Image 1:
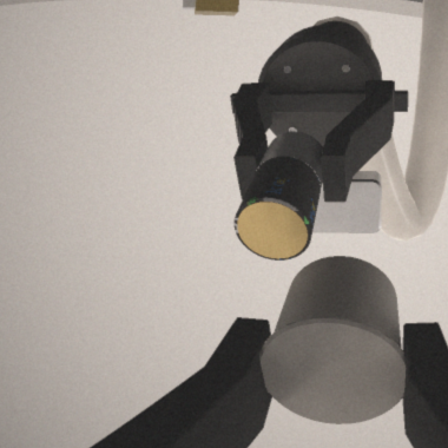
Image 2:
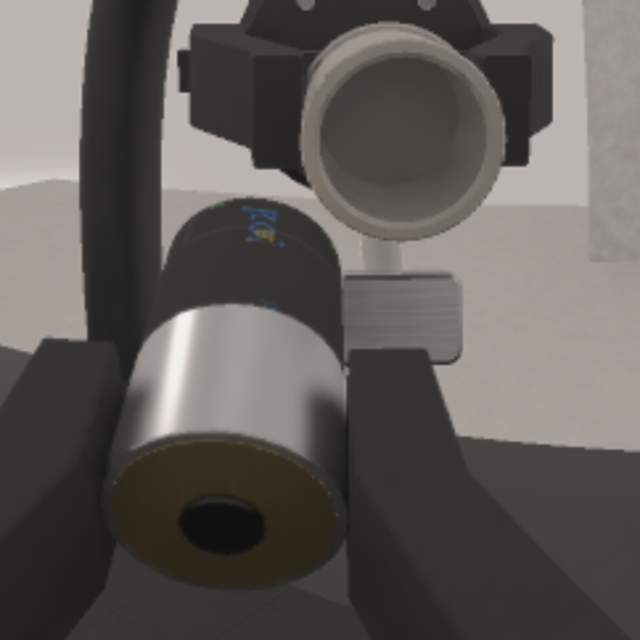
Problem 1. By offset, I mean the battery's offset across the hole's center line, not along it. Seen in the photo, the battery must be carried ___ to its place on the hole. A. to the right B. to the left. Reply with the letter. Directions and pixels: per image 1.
A
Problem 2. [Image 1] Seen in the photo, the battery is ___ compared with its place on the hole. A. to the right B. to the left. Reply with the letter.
B
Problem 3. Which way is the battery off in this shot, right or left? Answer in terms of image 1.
It's off to the left.
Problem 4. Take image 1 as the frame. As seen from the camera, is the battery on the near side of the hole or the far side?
near
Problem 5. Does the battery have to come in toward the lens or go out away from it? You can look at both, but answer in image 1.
out
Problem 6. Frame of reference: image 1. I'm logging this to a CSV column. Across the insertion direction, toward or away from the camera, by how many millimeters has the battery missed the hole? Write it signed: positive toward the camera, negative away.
9.0
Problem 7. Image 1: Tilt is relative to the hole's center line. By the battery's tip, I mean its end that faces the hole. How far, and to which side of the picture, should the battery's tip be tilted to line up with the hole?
5° to the left
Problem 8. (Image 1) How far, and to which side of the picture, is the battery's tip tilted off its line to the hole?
5° to the right
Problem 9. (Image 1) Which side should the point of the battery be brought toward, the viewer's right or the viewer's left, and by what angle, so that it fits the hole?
The viewer's left, 5°
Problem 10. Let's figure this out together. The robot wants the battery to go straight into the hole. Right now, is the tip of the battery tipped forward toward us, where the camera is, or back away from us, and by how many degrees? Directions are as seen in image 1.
Back away from us, 14 degrees.
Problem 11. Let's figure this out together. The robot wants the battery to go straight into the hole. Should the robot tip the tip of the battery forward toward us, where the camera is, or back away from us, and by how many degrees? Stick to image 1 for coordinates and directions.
Forward toward us, 14 degrees.
